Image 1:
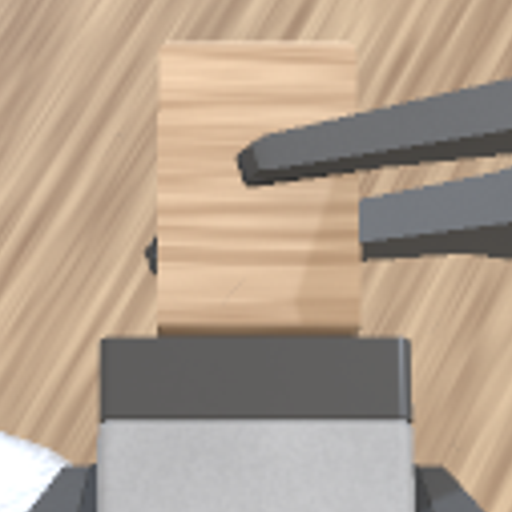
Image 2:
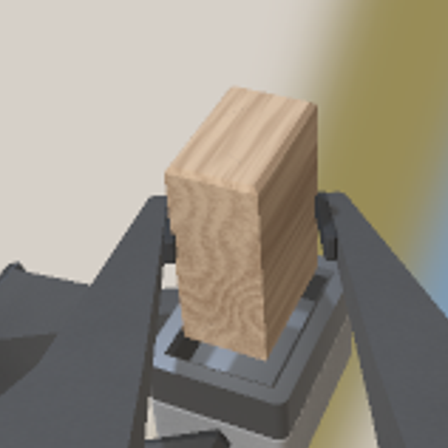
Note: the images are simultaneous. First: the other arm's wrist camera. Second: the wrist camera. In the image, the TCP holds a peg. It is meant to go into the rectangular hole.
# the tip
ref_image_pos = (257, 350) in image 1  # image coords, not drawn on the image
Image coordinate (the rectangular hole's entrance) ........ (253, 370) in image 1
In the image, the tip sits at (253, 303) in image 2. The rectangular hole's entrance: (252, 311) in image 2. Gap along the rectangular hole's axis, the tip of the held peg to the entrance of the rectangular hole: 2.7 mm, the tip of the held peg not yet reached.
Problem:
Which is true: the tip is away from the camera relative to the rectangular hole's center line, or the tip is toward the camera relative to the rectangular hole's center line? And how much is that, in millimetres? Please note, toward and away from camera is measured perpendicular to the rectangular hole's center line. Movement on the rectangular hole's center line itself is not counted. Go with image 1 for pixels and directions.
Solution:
Away, 0.5 mm
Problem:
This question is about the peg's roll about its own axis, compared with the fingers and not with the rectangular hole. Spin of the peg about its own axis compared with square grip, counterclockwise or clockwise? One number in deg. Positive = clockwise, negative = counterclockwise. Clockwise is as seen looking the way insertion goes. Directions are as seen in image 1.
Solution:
25
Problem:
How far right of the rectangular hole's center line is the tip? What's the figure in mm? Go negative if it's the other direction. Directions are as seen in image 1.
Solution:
0.5
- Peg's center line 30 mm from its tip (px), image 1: (256, 120)
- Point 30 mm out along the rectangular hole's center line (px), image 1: (252, 138)
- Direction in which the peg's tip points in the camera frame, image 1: [0.00, 0.98, -0.21]
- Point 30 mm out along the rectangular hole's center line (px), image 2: (244, 178)
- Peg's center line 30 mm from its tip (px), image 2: (245, 168)
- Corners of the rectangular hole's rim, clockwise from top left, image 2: (236, 249), (328, 273), (270, 382), (171, 351)
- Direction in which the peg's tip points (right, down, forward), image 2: [0.04, 0.77, 0.63]
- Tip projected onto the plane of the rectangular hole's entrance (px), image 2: (254, 314)
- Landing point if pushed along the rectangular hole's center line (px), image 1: (257, 372)
